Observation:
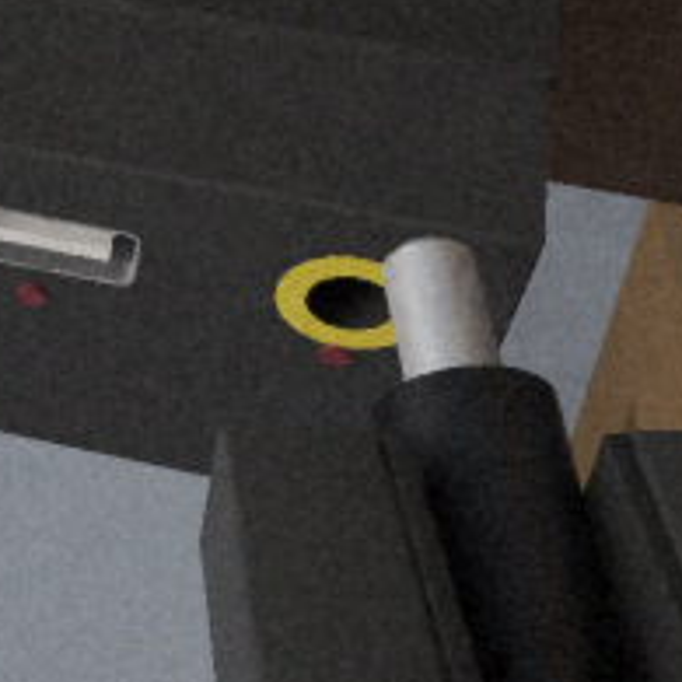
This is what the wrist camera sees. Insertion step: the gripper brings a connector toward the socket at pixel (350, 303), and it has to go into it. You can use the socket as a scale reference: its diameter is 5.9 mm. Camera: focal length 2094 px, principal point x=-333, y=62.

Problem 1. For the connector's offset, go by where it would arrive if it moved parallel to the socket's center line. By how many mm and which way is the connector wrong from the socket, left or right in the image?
4 mm right
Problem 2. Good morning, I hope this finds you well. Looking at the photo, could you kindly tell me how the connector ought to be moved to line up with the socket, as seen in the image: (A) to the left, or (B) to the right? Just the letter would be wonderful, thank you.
A
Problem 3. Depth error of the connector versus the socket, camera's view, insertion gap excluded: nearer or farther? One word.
nearer
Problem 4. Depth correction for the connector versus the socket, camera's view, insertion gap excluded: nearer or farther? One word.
farther
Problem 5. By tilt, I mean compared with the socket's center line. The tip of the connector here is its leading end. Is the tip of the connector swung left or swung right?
It's swung left.
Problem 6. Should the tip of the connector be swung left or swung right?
It should be swung right.
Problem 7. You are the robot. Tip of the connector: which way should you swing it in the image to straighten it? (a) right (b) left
a
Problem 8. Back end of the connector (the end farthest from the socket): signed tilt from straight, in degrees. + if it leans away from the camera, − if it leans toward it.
5°
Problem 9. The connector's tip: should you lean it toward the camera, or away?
away
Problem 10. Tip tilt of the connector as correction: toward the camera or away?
As correction, the tip should be tilted 5° away from the camera.
